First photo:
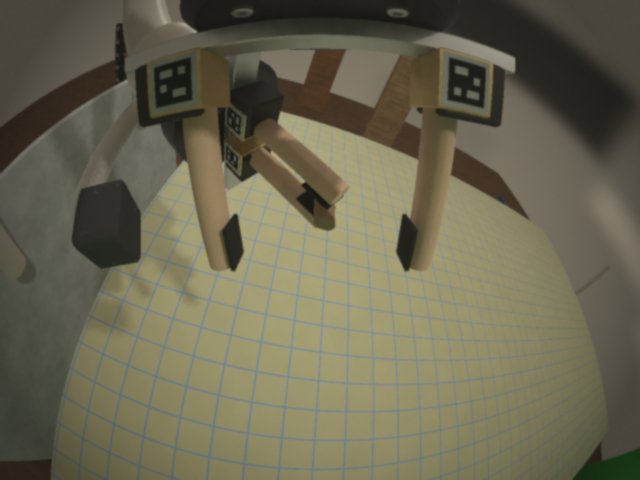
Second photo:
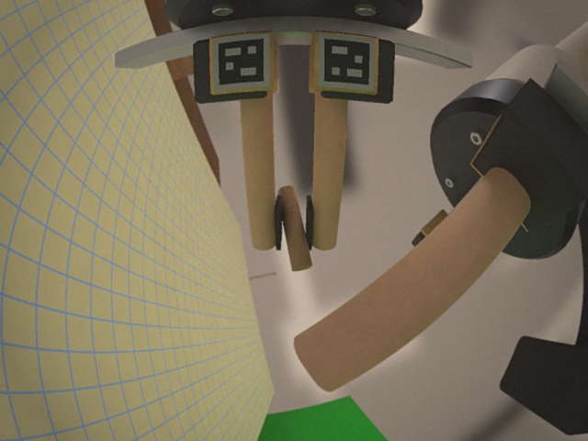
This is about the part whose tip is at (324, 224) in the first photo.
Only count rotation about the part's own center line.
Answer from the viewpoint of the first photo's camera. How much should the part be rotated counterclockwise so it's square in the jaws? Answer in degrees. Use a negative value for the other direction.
10.1
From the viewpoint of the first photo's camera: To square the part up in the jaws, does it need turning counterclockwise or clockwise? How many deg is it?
counterclockwise, 10.1 degrees
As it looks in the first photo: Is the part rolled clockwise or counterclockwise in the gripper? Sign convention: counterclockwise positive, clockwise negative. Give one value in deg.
-10.1
